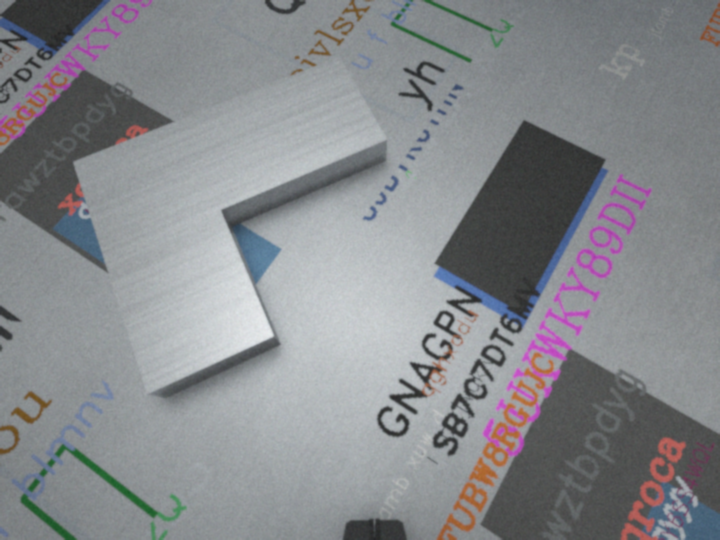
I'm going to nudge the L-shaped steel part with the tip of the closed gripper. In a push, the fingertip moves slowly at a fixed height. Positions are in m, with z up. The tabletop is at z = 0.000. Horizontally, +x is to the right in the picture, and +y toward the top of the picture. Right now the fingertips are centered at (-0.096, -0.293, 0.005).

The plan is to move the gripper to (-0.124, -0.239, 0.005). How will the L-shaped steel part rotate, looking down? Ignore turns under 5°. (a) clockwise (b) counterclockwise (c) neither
c

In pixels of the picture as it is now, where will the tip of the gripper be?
(258, 282)

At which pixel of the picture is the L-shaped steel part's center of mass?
(223, 202)

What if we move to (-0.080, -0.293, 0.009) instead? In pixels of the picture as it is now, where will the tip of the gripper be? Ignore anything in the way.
(452, 530)

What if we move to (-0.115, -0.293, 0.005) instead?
(280, 526)

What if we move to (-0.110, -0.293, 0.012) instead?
(303, 532)
